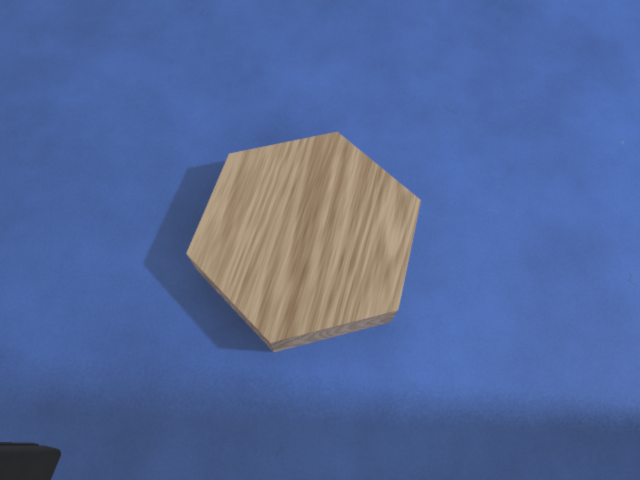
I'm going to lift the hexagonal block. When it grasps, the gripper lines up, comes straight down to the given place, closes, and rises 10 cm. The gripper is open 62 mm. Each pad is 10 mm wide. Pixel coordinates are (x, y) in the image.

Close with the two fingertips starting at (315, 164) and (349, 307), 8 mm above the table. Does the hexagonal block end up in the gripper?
No
